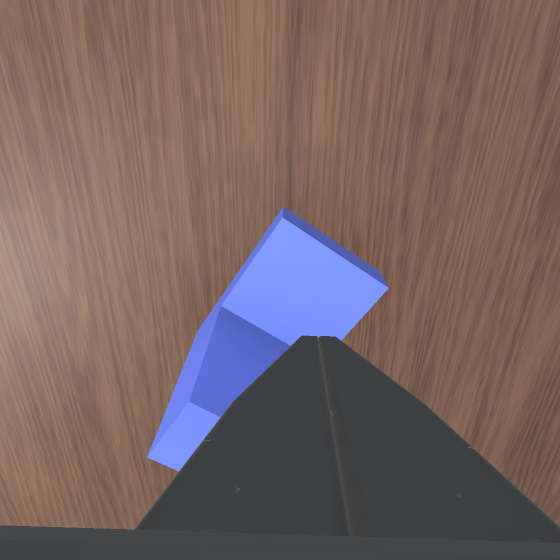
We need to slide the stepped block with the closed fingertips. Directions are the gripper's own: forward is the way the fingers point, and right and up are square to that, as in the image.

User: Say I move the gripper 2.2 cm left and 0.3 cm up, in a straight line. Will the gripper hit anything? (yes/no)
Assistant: no
